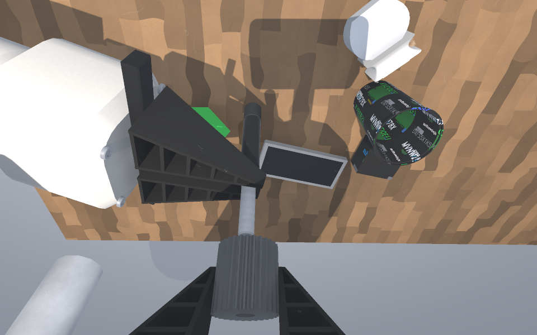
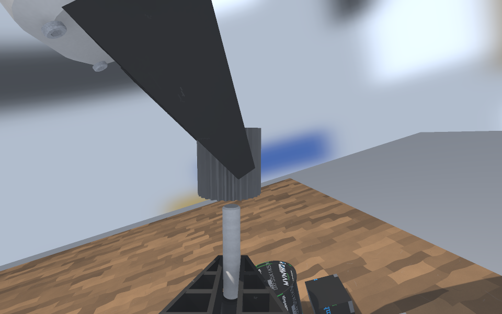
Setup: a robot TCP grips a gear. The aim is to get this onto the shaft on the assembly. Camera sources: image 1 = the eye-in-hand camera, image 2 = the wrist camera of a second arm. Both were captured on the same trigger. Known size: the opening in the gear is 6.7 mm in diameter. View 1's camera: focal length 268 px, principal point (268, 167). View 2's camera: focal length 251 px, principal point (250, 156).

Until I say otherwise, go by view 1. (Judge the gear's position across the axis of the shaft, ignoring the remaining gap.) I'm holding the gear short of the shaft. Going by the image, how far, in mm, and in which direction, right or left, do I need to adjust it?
1.2 mm, left

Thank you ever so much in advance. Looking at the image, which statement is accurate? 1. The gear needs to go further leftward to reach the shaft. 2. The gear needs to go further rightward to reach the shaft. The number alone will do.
1

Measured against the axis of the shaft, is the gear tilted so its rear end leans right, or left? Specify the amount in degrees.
0 degrees
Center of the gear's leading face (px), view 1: (248, 246)
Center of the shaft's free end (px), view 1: (245, 236)
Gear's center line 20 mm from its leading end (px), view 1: (245, 304)
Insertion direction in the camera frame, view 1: [0.00, -0.79, 0.62]
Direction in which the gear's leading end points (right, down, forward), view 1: [0.00, -0.79, 0.62]
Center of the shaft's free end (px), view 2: (231, 205)
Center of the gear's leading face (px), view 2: (229, 192)
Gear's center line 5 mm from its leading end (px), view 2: (229, 179)
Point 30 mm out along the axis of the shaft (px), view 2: (230, 122)
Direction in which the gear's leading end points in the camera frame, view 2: [0.00, 1.00, 0.10]
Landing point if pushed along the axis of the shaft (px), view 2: (229, 205)
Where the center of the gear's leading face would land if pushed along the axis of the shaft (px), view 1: (249, 235)

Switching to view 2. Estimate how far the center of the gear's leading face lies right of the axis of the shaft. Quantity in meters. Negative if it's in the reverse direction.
-0.0005
